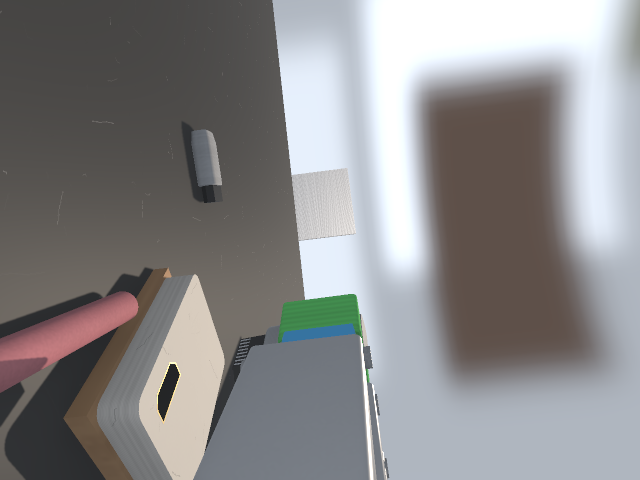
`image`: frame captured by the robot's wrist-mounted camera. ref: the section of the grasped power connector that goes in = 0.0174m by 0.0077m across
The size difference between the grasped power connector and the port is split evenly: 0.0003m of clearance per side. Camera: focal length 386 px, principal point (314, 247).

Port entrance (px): (168, 387)
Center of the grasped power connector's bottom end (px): (240, 360)
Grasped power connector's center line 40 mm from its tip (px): (358, 339)
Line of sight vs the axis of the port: 66 deg
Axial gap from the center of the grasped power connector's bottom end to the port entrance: 2.18 cm
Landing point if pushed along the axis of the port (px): (176, 367)
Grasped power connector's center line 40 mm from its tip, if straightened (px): (360, 347)
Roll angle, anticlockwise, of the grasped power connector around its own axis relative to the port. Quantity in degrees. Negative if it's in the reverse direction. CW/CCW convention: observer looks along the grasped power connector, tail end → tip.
0
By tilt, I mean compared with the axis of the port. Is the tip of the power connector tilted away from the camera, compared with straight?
Yes
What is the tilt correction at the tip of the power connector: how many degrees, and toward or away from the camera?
9° toward the camera
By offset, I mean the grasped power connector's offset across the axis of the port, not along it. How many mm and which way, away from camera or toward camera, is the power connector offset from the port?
6.0 mm away from the camera.
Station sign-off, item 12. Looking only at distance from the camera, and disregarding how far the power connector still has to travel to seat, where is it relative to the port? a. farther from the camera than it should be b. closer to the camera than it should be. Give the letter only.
a
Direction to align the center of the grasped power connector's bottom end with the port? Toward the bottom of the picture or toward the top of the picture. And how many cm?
Down, 0.59 cm
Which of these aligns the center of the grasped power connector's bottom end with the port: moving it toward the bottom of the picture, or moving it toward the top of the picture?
Down
